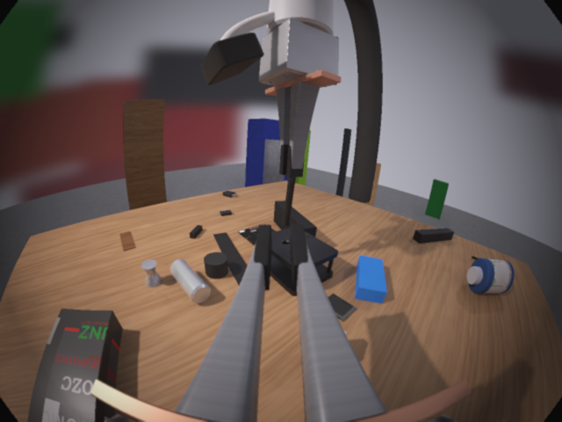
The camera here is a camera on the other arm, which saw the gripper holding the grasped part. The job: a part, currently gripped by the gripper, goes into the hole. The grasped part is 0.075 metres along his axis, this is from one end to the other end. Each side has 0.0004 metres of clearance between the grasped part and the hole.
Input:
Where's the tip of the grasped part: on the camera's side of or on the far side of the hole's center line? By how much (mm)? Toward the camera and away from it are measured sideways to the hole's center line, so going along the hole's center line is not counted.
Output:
Can't tell exactly from this view: somewhere between 1.0 mm to the camera's side and 9.0 mm to the far side. I'd look again from closer, or from another side.
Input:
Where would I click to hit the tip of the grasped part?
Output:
(285, 224)
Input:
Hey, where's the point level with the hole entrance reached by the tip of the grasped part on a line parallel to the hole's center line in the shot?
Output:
(284, 240)
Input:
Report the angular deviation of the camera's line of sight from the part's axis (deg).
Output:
67 degrees
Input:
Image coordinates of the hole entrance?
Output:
(285, 242)
